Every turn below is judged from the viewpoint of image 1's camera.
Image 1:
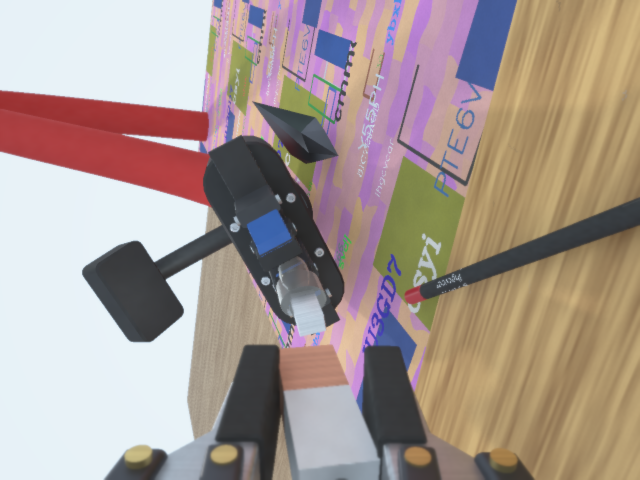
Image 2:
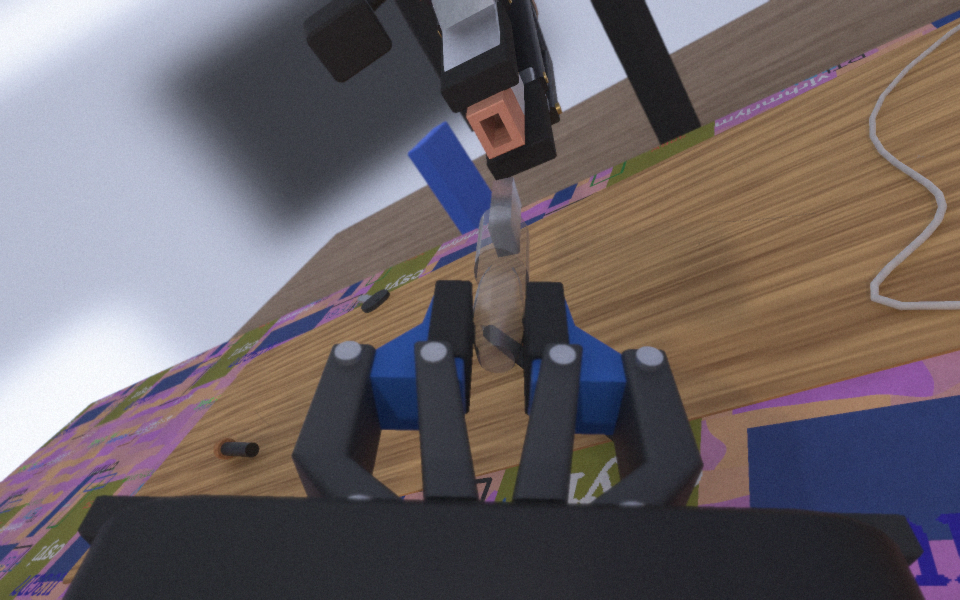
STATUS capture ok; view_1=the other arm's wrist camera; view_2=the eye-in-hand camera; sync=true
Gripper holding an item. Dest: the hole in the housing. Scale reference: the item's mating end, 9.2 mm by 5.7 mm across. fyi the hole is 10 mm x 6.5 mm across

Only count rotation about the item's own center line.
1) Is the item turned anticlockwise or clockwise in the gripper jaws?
Clockwise
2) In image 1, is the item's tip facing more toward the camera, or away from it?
Toward
